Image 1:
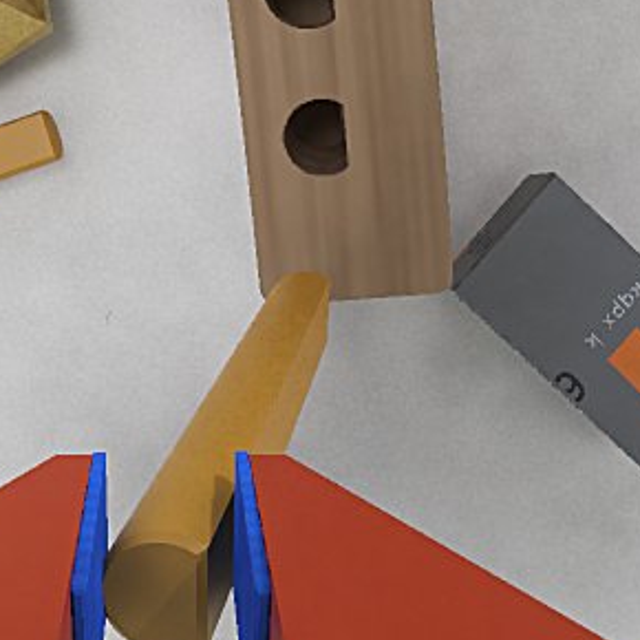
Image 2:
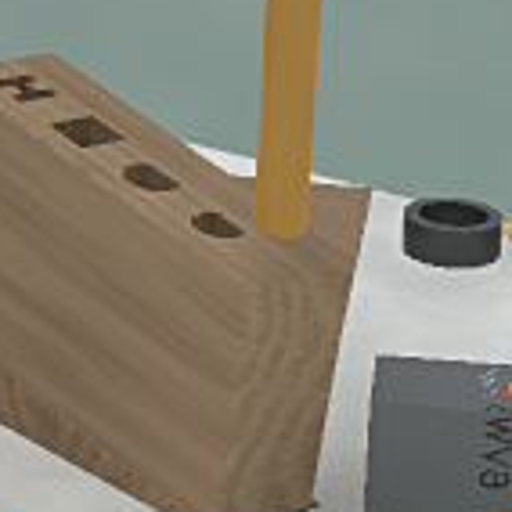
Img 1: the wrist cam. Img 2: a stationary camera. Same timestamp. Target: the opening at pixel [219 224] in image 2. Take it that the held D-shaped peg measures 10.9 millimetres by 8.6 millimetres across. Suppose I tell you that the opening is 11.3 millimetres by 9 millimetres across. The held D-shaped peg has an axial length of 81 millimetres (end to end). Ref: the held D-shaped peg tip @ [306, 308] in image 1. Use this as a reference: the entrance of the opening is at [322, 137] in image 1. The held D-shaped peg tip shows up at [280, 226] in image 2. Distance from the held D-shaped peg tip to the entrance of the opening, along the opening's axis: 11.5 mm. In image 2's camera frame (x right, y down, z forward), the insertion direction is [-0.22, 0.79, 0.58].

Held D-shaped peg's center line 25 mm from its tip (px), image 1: [280, 363]
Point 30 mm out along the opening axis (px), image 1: [325, 165]
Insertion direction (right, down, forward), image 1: [0.11, -0.35, 0.93]
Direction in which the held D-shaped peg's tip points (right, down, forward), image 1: [0.23, -0.35, 0.91]
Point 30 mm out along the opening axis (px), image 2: [238, 90]
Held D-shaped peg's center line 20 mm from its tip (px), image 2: [286, 137]
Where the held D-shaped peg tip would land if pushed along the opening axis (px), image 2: [272, 277]
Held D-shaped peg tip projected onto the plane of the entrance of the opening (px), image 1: [307, 288]
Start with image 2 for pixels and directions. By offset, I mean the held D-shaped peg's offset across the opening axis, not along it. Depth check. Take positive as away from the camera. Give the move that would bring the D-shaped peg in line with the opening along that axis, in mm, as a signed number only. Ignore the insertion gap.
+19.0
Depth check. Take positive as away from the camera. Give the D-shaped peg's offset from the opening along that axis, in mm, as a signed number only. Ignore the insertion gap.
-19.0
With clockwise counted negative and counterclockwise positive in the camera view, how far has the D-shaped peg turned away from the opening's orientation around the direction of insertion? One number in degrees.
-7°
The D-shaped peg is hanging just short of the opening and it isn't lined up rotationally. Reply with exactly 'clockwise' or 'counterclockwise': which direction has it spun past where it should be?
clockwise
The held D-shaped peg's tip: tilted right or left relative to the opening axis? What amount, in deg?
5 degrees right
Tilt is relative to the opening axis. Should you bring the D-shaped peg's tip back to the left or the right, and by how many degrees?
The left, 5°
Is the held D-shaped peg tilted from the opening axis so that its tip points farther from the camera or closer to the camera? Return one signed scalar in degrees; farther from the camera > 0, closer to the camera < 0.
5
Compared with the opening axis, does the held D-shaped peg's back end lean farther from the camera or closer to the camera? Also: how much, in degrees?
5 degrees closer
